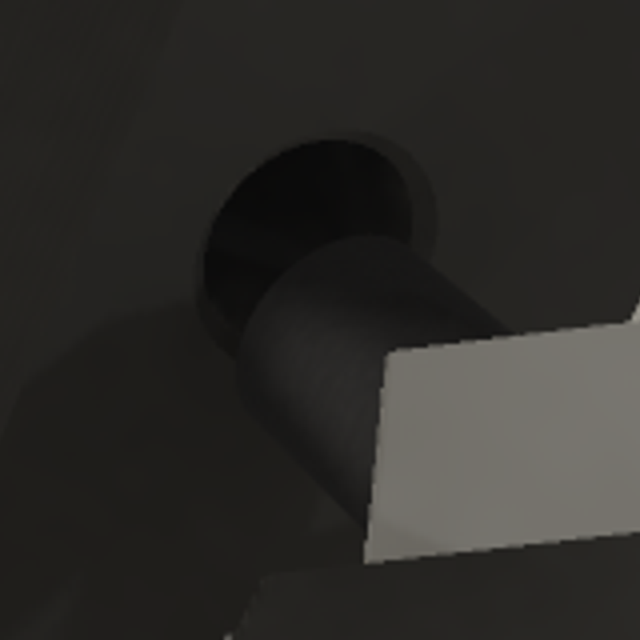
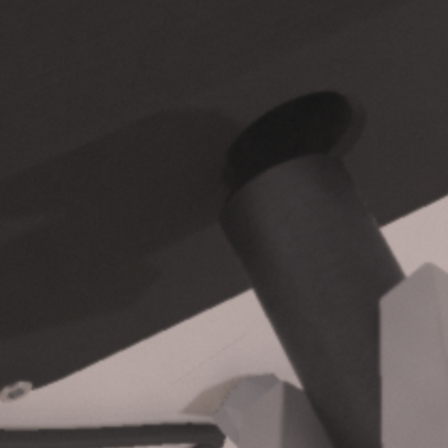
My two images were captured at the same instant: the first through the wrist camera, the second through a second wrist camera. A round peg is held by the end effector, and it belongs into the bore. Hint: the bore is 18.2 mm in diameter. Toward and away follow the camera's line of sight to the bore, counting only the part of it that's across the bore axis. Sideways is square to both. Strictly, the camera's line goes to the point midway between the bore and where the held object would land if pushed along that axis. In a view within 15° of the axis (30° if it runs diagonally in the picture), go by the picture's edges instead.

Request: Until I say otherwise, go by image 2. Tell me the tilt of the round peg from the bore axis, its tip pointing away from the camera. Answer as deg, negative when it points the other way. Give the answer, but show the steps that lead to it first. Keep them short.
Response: Tip at (275, 182)
20 mm back along its center line: (344, 311)
If it were straight, that would be at (343, 305)
The difference has a component of 6.5 px away from the camera
At about 3.15 px/mm, that's 6.5 / 3.15 = 2.1 mm
Its back end leans asin(2.1 / 20) = 6° that way, so its tip points towards the camera
Answer: -6
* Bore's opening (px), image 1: (319, 254)
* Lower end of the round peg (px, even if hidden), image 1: (323, 326)
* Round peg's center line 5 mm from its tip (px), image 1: (358, 357)
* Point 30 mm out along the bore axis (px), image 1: (515, 447)
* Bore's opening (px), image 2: (295, 145)
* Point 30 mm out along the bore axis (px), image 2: (400, 330)
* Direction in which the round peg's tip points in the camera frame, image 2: [-0.46, -0.82, 0.34]
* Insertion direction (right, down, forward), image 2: [-0.46, -0.77, 0.44]
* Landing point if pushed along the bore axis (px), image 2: (264, 162)
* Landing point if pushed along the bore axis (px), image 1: (304, 306)
